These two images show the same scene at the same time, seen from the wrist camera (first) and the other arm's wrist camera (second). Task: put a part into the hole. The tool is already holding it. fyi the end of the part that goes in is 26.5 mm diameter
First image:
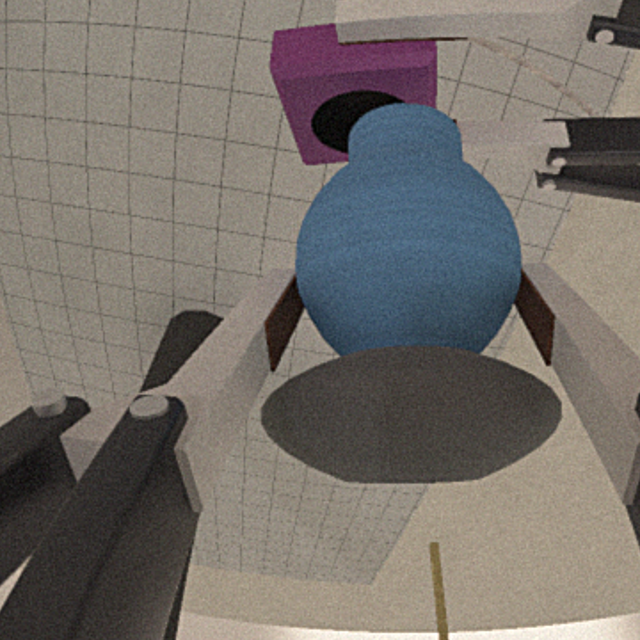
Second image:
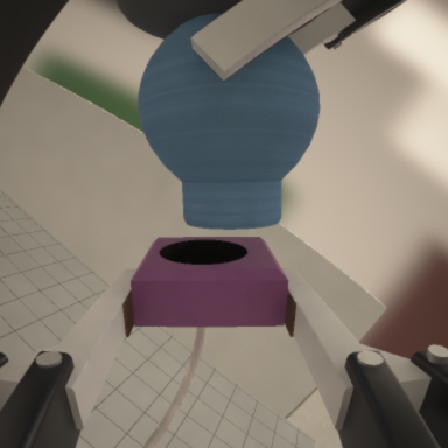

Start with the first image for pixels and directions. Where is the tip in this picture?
[405, 136]
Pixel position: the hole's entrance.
[363, 124]
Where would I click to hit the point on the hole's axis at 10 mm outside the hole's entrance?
[364, 155]
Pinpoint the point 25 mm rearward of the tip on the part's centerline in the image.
[407, 231]
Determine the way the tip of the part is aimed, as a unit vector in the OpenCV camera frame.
[-0.01, -0.94, 0.33]
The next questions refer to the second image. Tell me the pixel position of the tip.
[232, 221]
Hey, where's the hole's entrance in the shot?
[203, 250]
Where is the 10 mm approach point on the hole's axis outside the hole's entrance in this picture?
[203, 219]
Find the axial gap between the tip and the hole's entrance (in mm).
11.4
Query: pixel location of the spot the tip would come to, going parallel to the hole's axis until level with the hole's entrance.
[232, 261]
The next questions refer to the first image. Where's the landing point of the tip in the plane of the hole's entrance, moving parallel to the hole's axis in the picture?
[401, 101]
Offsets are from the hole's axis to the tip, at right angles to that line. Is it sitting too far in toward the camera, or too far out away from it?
Too far in toward the camera
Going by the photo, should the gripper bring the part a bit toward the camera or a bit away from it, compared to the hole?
A bit away from the camera, 8.6 mm.
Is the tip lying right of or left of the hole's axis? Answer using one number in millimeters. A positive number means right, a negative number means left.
10.2
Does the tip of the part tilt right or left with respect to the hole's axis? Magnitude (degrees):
2.6° right
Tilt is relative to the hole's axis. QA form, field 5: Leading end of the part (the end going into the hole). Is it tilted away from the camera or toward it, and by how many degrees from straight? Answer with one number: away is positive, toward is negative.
-1.6°
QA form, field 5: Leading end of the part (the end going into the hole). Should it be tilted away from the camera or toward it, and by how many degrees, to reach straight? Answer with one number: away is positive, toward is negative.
1.6°
